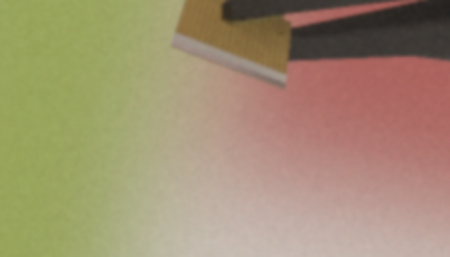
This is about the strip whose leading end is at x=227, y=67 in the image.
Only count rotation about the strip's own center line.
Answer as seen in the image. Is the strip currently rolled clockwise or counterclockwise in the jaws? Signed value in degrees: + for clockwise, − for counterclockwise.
+18

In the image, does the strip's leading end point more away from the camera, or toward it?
toward

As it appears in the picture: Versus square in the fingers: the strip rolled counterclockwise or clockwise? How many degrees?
18° clockwise

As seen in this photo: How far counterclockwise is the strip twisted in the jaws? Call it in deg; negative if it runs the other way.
-18

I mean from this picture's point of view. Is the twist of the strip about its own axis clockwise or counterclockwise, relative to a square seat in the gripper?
clockwise
